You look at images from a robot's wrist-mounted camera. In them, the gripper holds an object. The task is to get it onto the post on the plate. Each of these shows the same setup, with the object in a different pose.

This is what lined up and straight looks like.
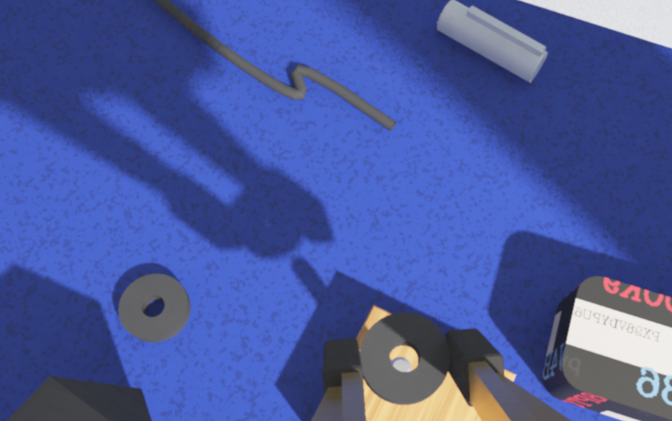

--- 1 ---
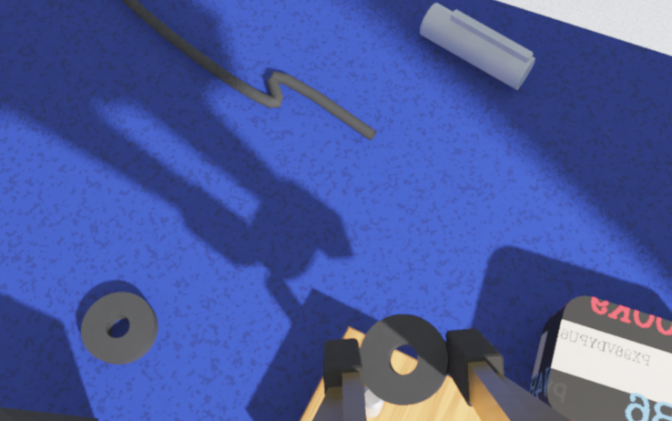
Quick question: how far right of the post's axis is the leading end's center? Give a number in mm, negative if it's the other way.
8.6
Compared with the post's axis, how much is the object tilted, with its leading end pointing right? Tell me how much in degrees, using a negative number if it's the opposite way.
13
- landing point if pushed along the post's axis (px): x=404, y=361
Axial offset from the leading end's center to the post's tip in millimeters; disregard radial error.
Can't tell exactly when looking along the axis: probably 0 to 14 mm. A side view would help.

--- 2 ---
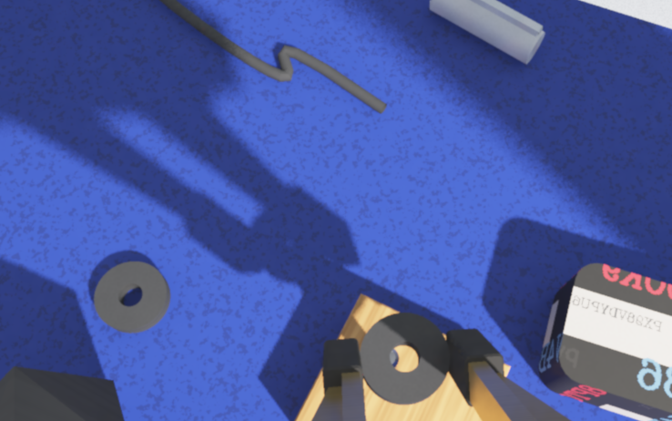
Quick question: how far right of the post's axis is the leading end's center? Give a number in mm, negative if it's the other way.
4.2
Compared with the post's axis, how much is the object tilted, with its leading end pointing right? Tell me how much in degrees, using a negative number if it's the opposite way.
0
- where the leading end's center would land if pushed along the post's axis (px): x=403, y=360
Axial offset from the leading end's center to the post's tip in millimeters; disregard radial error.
Can't tell exactly when looking along the axis: probably 0 to 11 mm. A side view would help.

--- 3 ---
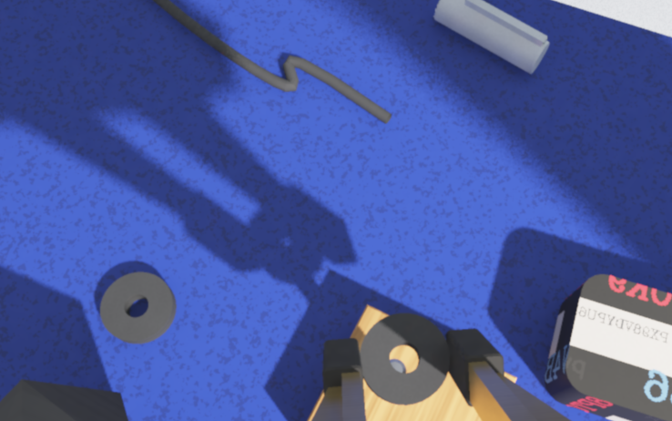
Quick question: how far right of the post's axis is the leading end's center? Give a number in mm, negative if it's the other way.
2.3
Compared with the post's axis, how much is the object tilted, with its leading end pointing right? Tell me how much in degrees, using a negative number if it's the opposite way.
0
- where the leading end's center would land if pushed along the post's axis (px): x=403, y=361
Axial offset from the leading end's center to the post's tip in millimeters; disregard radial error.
Can't tell exactly when looking along the axis: probably 0 to 12 mm. A side view would help.

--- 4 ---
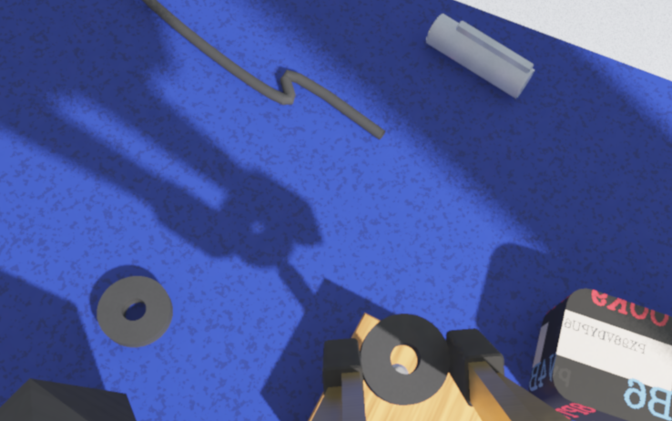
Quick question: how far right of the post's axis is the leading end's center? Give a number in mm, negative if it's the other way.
-0.1
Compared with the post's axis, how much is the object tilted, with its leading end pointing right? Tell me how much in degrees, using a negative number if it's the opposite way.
0
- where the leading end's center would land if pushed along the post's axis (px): x=397, y=367
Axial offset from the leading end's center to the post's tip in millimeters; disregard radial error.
Can't tell exactly when looking along the axis: probably 2 to 21 mm. A side view would help.

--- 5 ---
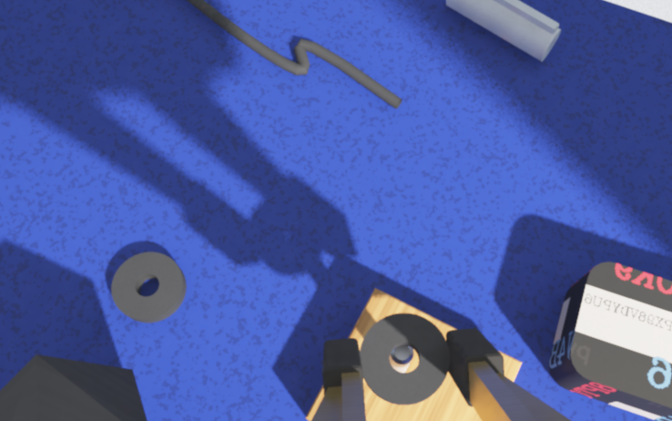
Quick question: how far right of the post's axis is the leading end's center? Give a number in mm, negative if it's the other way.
0.2
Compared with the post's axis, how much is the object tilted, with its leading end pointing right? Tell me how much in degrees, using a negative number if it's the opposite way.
2
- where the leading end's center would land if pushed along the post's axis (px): x=403, y=361
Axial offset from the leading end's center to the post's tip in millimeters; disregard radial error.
Can't tell exactly when looking along the axis: probably 0 to 13 mm. A side view would help.

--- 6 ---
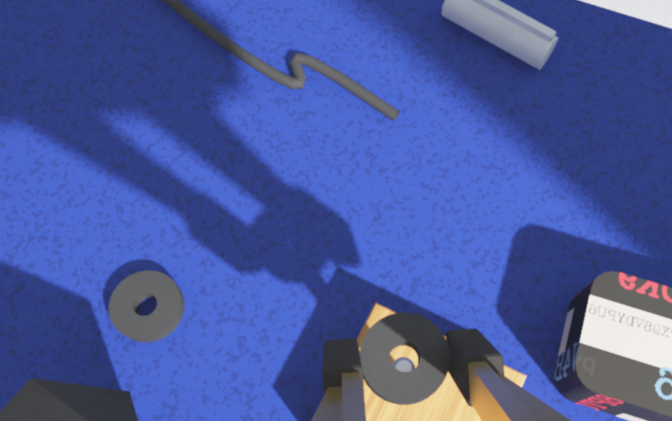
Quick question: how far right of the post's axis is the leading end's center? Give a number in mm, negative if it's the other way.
-0.1
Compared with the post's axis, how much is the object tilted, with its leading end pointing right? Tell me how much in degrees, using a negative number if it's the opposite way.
-1
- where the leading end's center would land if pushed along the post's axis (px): x=403, y=360
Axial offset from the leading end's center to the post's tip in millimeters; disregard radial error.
Can't tell exactly when looking along the axis: probably 0 to 11 mm. A side view would help.

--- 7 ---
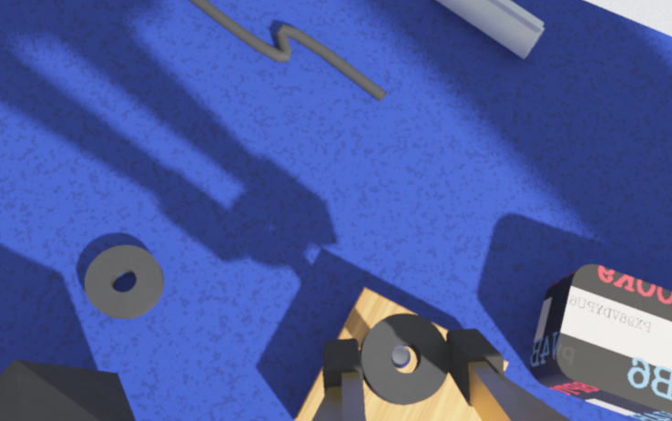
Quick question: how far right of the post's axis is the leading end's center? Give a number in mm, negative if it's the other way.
0.2
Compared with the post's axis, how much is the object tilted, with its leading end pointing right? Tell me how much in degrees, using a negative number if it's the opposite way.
-2
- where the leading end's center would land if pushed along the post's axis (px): x=400, y=361
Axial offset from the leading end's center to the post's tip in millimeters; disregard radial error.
Can't tell exactly when looking along the axis: probably 0 to 13 mm. A side view would help.
